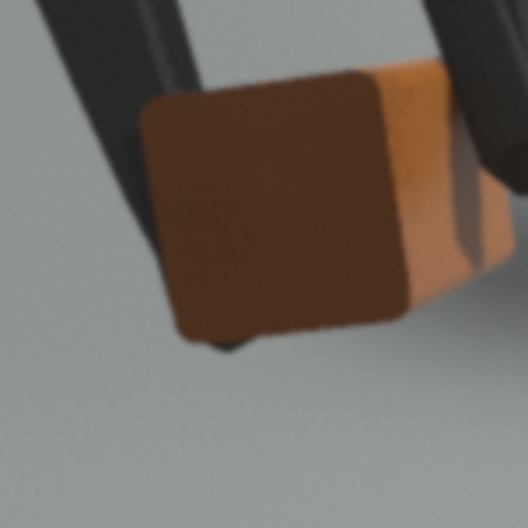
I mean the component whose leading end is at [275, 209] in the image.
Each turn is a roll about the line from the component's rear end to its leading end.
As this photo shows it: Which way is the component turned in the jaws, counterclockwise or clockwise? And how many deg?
Clockwise, 20°

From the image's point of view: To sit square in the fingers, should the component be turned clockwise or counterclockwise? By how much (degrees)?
Counterclockwise, 20°
